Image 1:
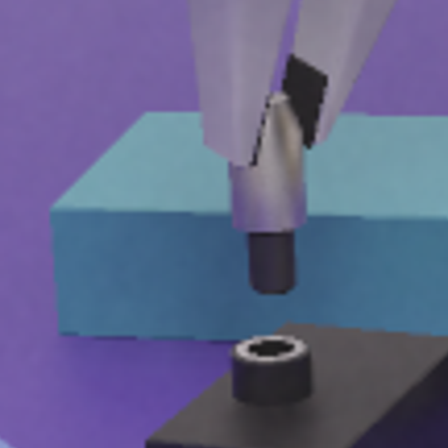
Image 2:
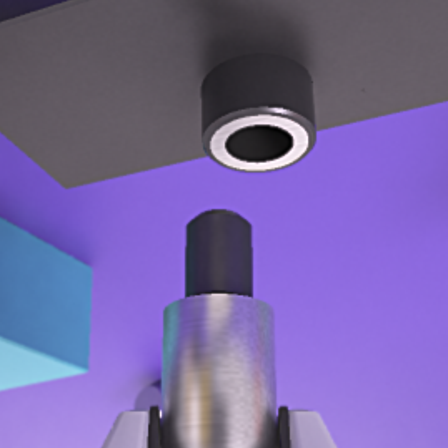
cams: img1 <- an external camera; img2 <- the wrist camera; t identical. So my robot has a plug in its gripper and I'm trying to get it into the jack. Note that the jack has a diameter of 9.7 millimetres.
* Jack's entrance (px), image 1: (270, 348)
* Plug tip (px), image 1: (273, 290)
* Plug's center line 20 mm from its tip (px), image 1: (268, 192)
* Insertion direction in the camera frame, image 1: [0.07, 0.94, 0.33]
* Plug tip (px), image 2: (218, 219)
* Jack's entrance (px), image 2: (259, 144)
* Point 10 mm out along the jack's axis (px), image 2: (262, 207)
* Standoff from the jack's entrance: 9.6 mm
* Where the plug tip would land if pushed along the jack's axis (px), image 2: (217, 160)
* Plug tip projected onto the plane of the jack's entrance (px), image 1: (276, 336)
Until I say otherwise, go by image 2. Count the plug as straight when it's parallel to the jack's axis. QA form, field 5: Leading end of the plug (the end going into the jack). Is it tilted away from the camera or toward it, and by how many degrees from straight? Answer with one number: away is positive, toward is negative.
-2°
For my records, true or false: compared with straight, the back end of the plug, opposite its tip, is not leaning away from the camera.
False
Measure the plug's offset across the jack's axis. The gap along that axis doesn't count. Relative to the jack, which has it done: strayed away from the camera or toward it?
away
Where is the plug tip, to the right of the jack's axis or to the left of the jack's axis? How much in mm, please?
6.1 mm left
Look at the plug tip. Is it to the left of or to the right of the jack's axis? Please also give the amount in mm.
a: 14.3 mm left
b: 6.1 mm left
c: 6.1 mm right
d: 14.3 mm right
b
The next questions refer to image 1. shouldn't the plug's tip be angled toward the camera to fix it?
no
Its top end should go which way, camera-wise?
Toward the camera.
